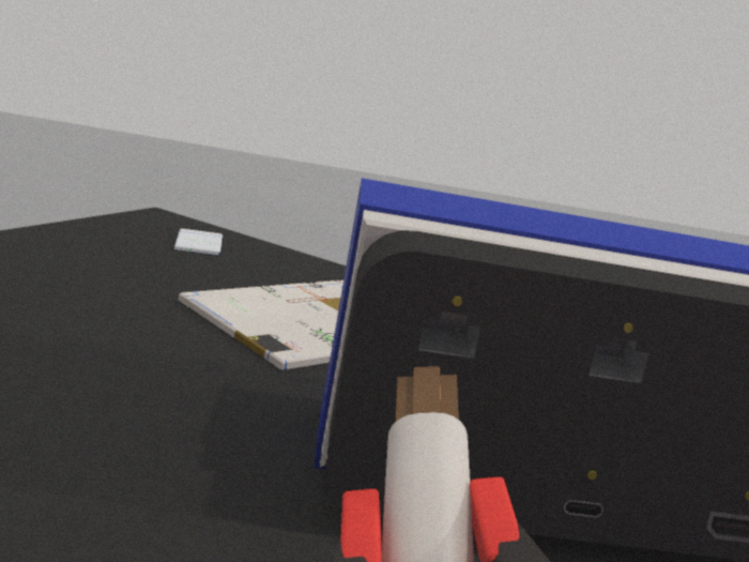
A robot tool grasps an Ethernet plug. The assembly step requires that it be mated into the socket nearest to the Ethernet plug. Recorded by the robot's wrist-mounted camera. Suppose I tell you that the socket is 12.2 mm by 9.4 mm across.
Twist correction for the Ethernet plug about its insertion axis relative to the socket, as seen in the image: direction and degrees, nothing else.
clockwise 13.7°

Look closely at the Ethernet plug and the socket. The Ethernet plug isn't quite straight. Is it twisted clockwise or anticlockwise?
anticlockwise

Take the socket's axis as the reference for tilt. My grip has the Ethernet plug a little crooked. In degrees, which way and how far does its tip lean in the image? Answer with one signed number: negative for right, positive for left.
-6.2°

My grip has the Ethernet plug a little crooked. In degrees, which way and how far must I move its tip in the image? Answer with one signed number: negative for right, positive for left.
6.2°

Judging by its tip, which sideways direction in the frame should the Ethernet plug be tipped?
Left

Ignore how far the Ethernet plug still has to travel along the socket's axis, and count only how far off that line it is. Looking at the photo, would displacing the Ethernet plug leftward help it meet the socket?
No

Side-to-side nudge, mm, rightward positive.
6.4 mm

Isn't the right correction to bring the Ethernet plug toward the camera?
Yes

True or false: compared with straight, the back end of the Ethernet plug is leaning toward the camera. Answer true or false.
false
